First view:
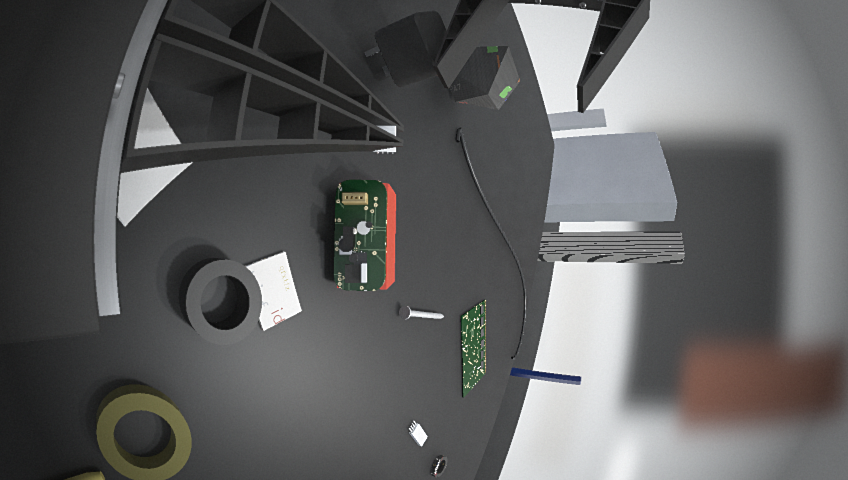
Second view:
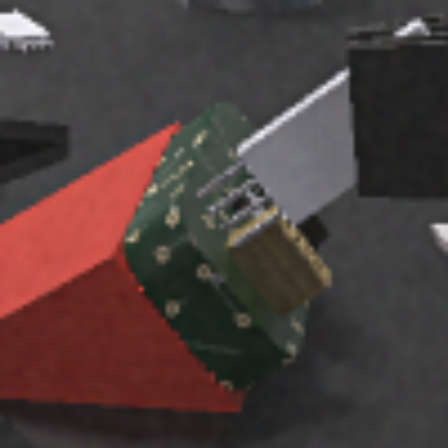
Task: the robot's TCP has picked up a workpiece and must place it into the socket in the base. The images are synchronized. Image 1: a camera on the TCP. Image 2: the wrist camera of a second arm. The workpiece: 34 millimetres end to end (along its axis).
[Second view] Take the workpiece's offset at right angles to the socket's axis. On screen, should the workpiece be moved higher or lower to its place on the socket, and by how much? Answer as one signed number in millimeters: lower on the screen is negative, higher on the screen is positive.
-8.9 mm
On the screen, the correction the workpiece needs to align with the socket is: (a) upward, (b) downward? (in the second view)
(b) downward
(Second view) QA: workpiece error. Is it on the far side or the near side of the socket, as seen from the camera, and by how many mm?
Near side, 26.9 mm
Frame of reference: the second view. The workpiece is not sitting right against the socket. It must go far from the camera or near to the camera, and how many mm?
Far from the camera, by 26.9 mm.
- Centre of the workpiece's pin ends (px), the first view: (385, 152)
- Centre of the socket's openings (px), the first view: (353, 197)
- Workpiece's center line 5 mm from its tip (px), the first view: (384, 150)
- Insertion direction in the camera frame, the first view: [-0.07, 0.02, 1.00]
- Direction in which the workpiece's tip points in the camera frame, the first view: [-0.08, 0.02, 1.00]
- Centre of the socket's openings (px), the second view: (303, 245)
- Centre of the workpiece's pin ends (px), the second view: (216, 221)
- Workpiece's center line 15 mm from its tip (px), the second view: (314, 152)
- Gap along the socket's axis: 0.2 mm
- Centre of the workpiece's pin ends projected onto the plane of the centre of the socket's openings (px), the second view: (215, 221)
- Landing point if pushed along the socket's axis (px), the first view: (385, 153)
